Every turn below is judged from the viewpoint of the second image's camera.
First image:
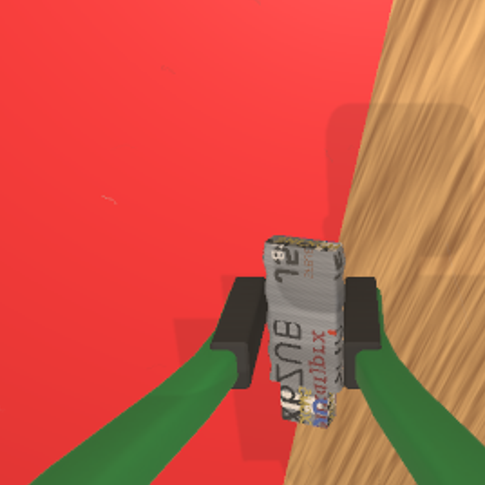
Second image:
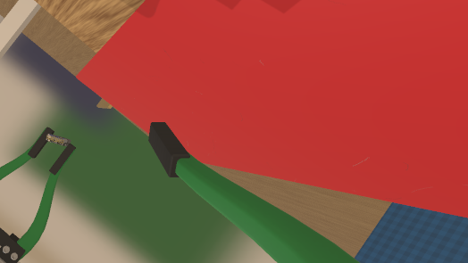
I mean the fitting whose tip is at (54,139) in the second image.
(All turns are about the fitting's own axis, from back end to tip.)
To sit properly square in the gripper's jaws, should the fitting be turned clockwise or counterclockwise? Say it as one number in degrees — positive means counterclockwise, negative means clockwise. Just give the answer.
-20

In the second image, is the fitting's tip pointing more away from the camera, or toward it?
toward

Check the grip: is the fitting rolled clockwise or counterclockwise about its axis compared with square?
counterclockwise
